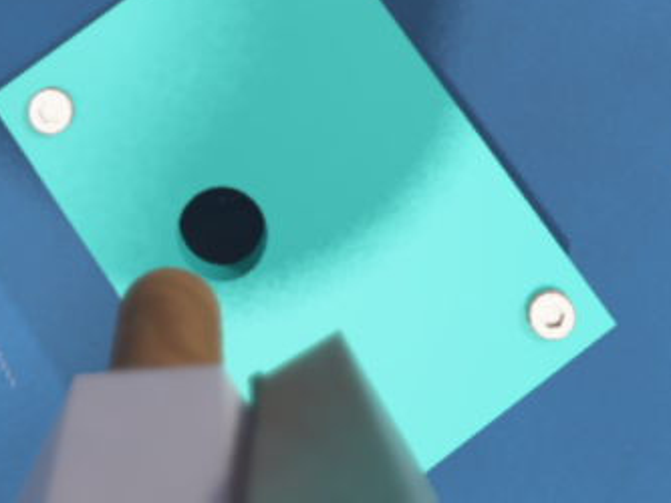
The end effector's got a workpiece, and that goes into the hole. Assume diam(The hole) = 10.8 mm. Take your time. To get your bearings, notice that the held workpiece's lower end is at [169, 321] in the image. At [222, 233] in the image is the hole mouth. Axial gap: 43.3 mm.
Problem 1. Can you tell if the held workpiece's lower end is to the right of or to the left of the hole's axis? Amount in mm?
5 mm left
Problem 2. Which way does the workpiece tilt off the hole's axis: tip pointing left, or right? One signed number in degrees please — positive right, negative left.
-1
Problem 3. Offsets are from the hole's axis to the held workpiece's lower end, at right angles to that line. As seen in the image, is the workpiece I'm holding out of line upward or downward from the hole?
upward
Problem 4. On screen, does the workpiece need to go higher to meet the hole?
No
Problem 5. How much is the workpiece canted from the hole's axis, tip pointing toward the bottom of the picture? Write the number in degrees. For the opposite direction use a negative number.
-6
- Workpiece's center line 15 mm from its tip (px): [164, 403]
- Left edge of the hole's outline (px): [176, 233]
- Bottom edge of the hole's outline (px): [222, 281]
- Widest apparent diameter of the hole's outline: 96 px
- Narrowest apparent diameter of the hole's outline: 90 px
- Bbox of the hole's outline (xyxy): [176, 186, 267, 281]
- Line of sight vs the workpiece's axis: 21 deg
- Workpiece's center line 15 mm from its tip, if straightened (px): [162, 381]
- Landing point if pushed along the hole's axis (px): [182, 214]
